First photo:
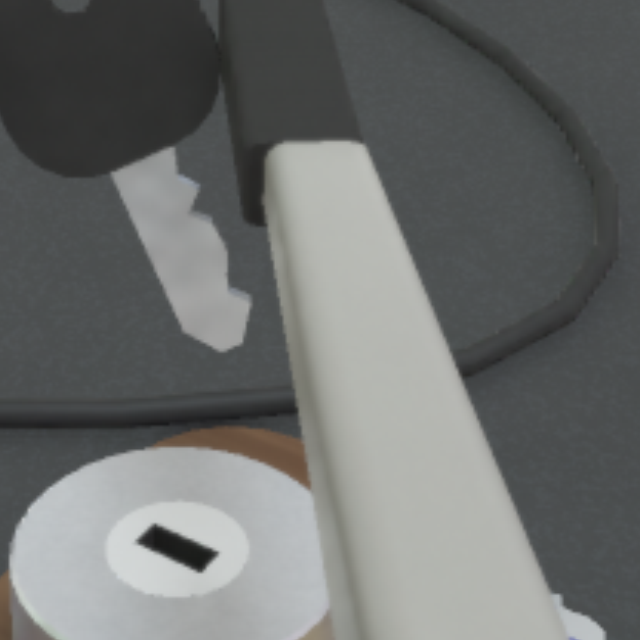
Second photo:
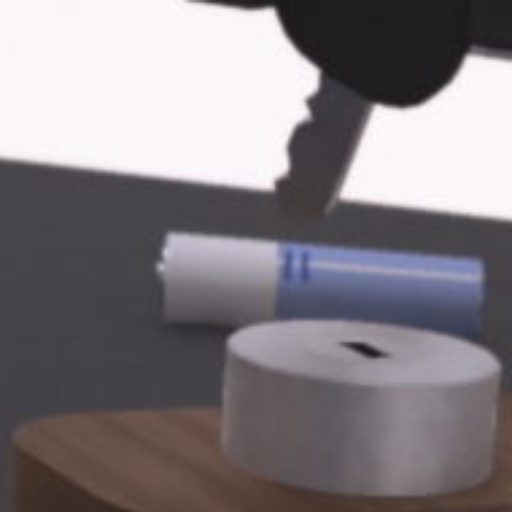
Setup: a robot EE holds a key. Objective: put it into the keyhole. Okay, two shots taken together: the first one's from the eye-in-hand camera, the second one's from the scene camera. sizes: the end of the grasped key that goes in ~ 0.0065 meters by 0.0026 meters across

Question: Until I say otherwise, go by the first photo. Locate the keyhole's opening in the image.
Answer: (177, 548)
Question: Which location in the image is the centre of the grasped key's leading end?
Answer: (231, 343)
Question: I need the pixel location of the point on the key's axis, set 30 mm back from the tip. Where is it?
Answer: (90, 36)
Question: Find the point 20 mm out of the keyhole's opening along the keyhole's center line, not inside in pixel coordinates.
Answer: (176, 356)
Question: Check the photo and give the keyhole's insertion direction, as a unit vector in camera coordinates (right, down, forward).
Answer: [0.00, 0.92, 0.39]
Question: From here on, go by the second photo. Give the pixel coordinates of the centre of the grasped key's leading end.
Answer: (296, 213)
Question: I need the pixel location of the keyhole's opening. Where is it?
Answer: (365, 350)
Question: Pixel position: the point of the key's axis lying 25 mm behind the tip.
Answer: (367, 25)
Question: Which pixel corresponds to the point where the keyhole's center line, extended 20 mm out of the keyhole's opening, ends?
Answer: (379, 168)
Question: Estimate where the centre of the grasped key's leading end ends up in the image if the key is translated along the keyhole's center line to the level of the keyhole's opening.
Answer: (286, 355)
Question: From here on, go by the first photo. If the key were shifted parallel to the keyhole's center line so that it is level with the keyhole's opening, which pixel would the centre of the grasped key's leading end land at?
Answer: (230, 483)
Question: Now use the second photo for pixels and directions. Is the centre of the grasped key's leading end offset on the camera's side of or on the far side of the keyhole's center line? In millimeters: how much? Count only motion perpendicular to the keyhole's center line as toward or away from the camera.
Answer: camera's side, 6 mm
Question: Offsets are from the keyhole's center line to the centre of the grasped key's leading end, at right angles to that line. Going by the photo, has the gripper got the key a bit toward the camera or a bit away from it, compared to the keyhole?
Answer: A bit toward the camera, 6 mm.
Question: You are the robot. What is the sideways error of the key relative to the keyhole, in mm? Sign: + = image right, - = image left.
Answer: -8 mm
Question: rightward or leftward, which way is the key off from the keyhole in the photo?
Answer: leftward
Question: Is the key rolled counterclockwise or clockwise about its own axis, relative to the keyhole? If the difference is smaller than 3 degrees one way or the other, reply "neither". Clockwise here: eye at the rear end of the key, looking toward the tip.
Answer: counterclockwise
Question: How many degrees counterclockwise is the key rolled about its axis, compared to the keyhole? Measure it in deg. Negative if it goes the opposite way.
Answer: +37
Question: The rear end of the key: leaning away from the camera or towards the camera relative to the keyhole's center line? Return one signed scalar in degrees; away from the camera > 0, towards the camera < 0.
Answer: -28
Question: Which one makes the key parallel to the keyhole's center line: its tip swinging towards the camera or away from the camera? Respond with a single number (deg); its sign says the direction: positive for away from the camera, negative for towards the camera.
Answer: -28
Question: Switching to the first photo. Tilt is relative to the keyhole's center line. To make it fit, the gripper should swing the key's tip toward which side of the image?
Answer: Left
